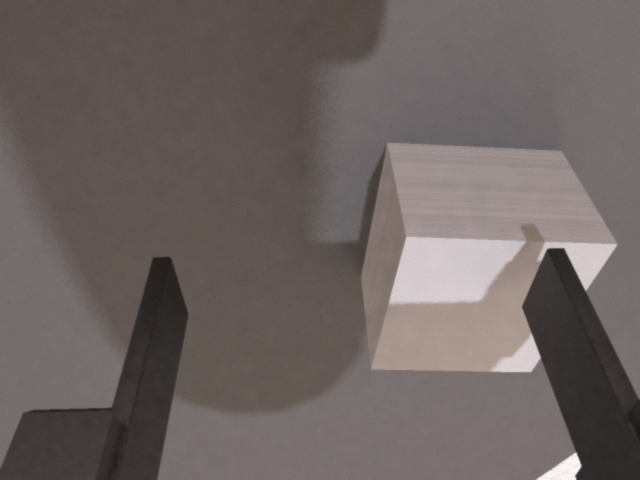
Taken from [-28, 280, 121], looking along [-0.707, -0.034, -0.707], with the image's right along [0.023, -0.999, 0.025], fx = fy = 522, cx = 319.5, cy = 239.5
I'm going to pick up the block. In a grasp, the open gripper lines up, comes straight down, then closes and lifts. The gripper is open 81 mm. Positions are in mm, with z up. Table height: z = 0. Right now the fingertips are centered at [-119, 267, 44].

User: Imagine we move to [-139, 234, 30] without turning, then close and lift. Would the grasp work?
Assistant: Yes

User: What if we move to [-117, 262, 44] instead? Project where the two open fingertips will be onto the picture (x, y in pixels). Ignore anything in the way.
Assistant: [200, 280] and [557, 272]
